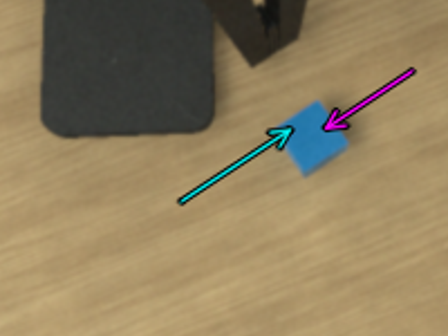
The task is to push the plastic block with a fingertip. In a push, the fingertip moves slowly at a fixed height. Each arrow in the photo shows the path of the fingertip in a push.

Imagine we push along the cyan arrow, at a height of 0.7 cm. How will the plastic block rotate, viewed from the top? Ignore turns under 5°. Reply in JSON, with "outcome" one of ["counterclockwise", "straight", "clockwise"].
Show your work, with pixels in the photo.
The push goes from [181, 201] to [289, 130].
In the photo, it goes mostly right.
The center of mass is at [311, 139].
The push's line passes above the center of mass.
Pushing right, above the center of mass, turns it clockwise.
Answer: {"outcome": "clockwise"}
